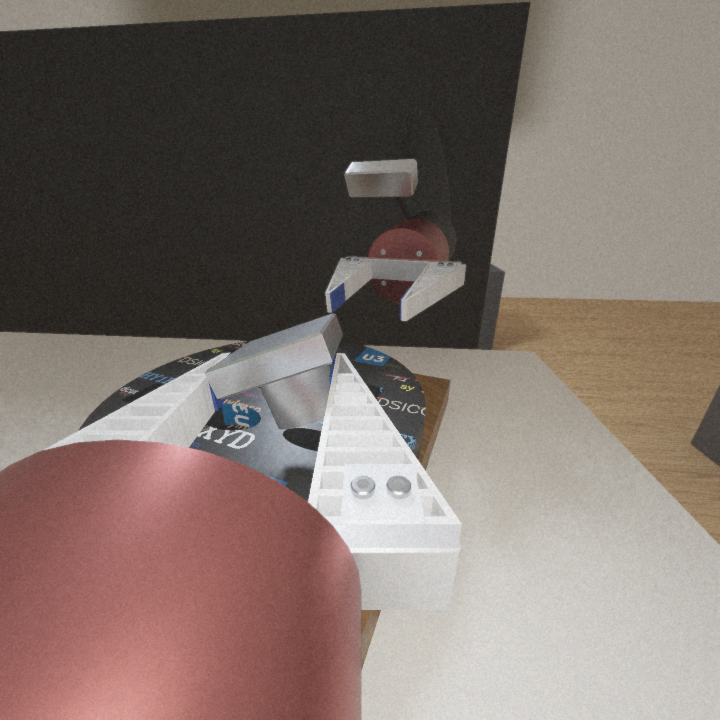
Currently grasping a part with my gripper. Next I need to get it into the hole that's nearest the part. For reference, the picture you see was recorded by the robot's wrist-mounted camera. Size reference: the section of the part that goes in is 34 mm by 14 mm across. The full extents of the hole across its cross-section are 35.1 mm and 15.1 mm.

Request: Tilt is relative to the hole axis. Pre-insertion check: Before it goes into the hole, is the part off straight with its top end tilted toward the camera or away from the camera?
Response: Its top end is tilted 12° away from the camera.
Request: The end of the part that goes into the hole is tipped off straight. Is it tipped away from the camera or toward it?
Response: toward
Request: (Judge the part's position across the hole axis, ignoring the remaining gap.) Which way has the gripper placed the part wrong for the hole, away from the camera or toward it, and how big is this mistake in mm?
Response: Toward the camera, 6.0 mm.
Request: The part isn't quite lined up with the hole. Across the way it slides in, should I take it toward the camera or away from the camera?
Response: away
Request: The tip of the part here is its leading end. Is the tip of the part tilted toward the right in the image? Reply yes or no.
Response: yes
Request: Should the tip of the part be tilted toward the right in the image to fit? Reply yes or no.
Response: no
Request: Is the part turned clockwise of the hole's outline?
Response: No.
